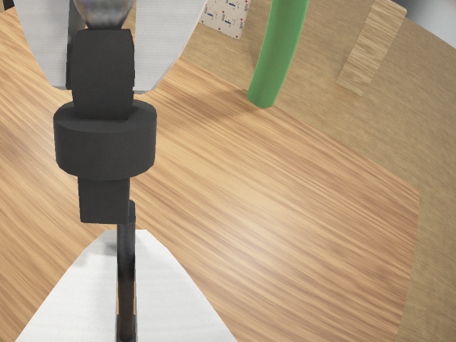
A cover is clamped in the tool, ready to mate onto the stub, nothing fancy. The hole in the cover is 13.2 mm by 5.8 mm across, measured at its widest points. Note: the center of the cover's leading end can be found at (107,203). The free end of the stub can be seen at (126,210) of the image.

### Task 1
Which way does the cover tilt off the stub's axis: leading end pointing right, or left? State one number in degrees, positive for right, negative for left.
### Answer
-1

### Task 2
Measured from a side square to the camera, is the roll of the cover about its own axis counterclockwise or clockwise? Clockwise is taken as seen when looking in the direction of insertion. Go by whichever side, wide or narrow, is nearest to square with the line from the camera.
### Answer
clockwise

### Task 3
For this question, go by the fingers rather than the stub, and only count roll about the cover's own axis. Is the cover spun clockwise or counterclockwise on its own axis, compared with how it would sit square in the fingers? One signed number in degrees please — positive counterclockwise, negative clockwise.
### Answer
9

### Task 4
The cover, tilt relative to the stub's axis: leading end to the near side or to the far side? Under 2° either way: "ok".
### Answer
ok

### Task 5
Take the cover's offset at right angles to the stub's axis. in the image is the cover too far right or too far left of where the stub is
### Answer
too far left

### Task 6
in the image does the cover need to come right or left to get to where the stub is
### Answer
right

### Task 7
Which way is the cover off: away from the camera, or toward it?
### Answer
toward

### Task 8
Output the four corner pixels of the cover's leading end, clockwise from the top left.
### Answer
(90,185), (130,186), (128,225), (79,223)

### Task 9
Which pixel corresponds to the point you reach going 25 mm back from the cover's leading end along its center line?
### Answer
(106,120)

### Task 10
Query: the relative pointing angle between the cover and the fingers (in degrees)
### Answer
11

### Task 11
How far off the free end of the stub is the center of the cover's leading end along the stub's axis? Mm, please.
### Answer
3.6 mm

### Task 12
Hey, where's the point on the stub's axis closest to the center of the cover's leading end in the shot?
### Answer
(126,200)
